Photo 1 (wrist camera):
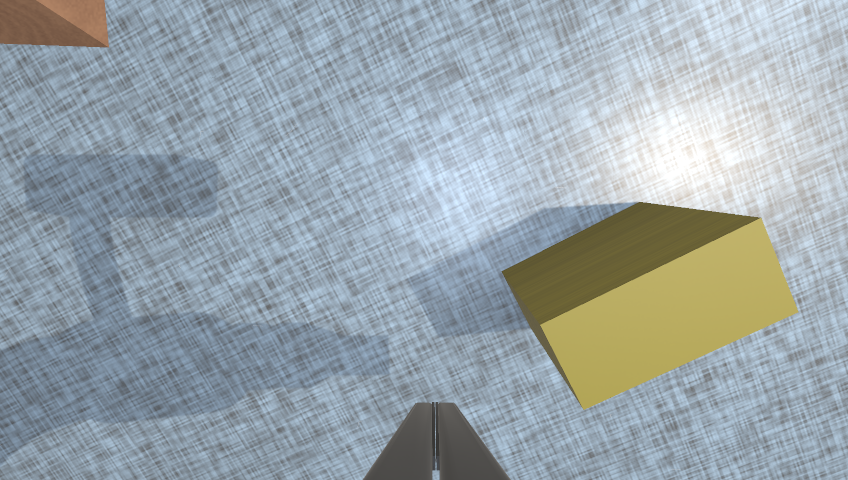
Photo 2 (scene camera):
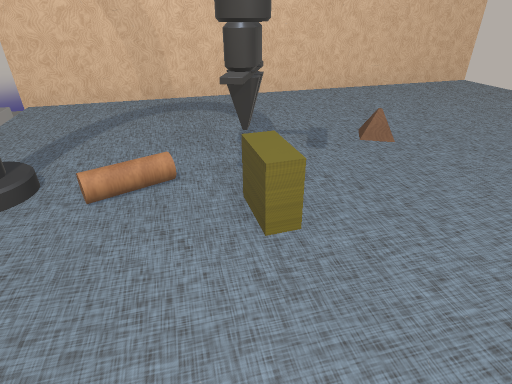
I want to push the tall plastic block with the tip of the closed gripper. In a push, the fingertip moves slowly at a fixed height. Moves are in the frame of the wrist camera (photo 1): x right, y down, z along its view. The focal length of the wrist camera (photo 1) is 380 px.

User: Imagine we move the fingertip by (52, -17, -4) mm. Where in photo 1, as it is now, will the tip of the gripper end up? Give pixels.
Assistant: (589, 363)

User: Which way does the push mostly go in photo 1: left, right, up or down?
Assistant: right

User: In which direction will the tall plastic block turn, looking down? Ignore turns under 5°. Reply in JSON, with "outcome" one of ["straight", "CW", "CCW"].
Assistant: {"outcome": "CCW"}

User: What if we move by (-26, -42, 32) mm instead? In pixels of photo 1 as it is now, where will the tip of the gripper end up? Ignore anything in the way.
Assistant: (372, 276)

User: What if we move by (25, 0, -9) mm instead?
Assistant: (512, 420)

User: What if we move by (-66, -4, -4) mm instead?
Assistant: (238, 399)

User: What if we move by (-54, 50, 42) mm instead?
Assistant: (313, 477)
